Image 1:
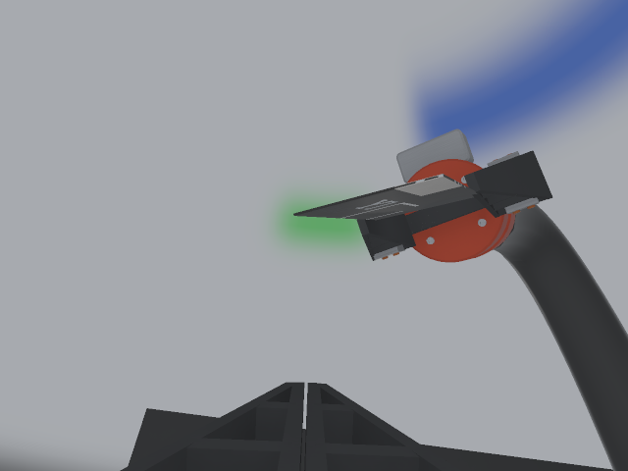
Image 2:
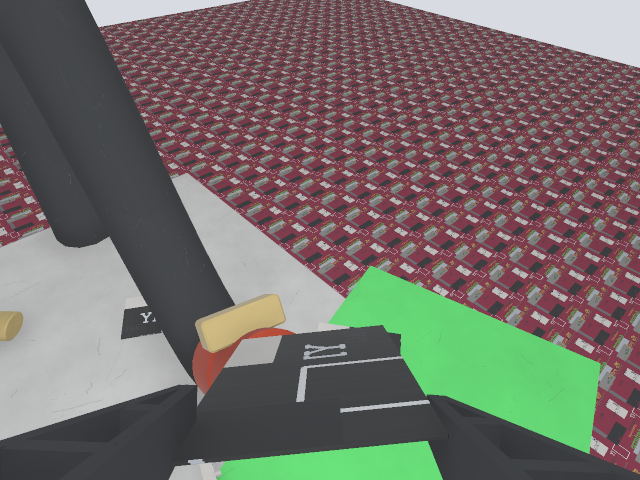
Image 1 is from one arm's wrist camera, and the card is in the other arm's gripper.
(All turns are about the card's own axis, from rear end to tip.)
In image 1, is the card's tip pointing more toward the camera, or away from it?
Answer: toward
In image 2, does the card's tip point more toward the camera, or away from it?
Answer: away
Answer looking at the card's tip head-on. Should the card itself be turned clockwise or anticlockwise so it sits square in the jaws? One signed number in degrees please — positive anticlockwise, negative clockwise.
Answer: 8
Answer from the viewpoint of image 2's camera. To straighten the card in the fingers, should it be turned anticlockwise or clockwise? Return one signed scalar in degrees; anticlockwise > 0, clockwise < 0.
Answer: -8
